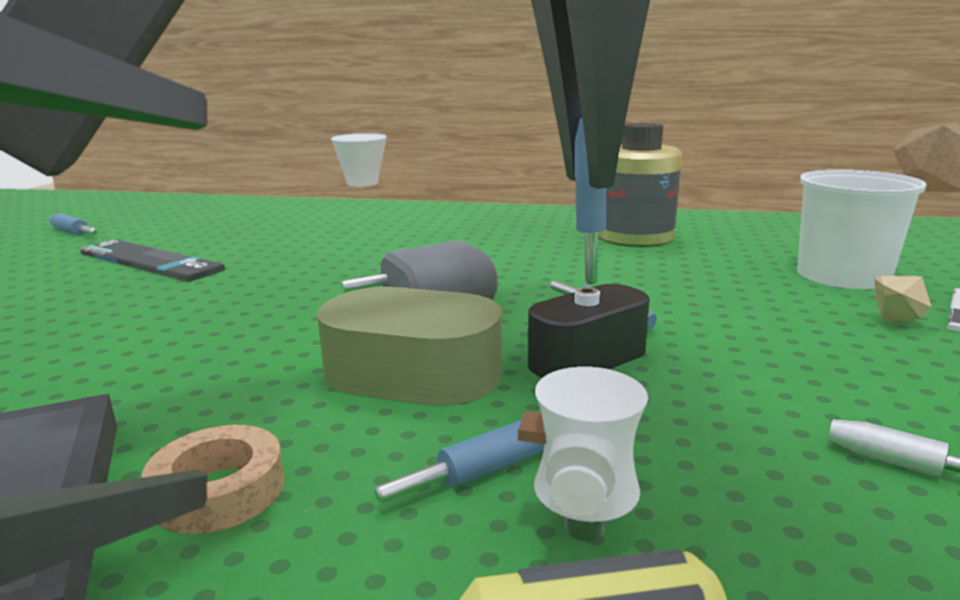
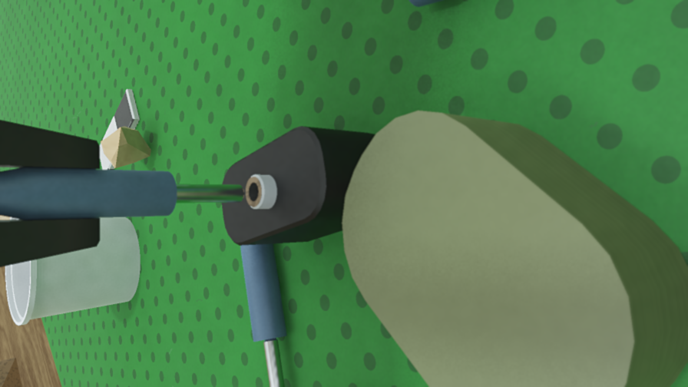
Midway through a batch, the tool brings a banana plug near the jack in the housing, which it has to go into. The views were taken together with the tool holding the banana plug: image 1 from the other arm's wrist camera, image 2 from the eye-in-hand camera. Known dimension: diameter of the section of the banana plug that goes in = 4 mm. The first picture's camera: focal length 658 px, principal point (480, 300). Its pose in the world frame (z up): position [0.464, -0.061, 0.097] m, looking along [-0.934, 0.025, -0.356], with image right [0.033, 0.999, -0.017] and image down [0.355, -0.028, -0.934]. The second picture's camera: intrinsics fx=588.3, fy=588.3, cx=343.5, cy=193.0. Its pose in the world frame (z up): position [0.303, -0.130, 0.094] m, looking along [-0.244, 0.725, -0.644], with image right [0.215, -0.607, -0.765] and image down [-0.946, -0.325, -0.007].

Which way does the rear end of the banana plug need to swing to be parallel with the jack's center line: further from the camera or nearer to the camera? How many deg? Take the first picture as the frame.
1° further
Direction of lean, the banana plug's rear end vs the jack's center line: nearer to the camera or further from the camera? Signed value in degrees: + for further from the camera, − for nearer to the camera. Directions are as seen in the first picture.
-1
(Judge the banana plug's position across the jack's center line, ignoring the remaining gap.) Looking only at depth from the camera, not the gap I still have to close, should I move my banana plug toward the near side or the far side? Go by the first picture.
Toward the near side.
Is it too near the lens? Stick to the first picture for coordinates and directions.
No
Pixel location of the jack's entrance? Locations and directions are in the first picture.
(587, 290)
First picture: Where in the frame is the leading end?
(591, 282)
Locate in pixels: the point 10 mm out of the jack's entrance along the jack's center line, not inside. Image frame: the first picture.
(588, 261)
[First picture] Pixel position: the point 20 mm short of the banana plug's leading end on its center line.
(590, 222)
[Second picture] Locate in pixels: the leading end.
(240, 193)
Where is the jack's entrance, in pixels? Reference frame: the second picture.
(253, 191)
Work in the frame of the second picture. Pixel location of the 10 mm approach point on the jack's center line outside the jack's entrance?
(213, 191)
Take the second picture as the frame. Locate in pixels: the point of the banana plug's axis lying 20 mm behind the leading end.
(157, 193)
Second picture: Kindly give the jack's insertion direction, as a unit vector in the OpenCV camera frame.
[0.76, 0.01, 0.64]
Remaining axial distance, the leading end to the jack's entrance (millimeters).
2.4 mm
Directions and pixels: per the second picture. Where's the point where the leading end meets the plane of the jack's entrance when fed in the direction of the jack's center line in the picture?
(250, 193)
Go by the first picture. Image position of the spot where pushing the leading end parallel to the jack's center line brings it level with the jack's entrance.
(590, 289)
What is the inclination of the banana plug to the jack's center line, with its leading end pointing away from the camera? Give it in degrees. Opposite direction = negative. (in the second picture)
3
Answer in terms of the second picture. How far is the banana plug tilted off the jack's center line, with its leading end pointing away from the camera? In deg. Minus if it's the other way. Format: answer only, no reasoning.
3
